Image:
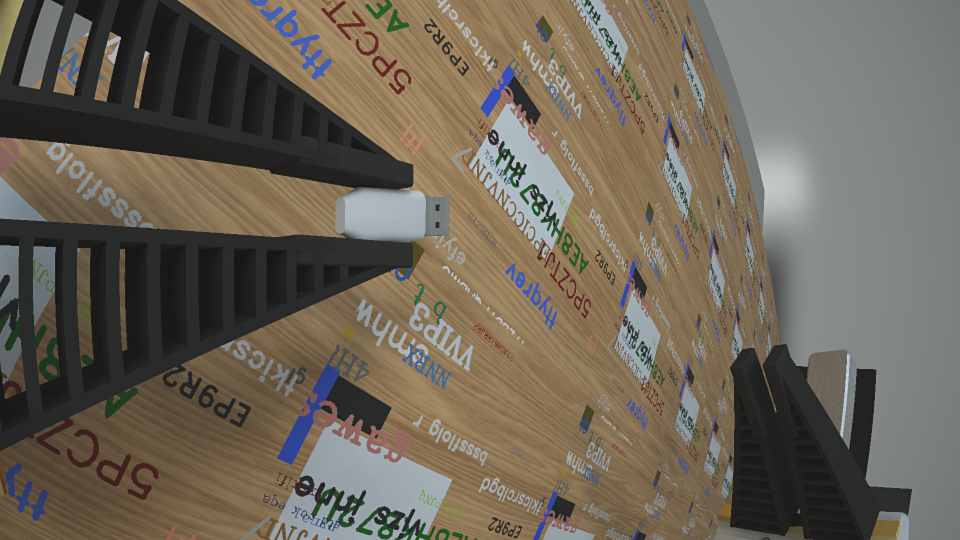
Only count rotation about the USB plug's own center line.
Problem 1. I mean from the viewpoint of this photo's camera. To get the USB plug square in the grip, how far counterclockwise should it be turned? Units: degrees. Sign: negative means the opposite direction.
6
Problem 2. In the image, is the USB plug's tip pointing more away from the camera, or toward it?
away
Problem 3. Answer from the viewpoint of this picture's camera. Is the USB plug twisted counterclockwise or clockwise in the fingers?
clockwise
